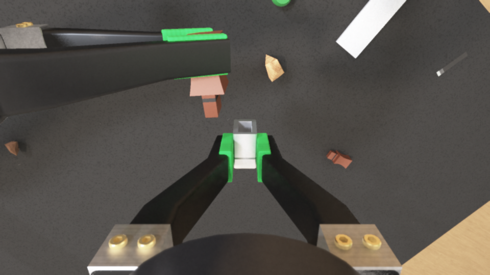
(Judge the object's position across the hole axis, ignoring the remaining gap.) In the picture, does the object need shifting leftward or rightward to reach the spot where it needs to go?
It needs shifting rightward.
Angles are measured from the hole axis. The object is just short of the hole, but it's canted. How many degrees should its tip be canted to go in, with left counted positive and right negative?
+5°
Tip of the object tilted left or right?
Right
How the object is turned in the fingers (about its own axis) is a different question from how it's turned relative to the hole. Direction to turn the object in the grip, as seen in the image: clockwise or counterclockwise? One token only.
counterclockwise
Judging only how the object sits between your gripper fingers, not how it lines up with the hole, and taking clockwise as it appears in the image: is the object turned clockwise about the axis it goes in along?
Yes
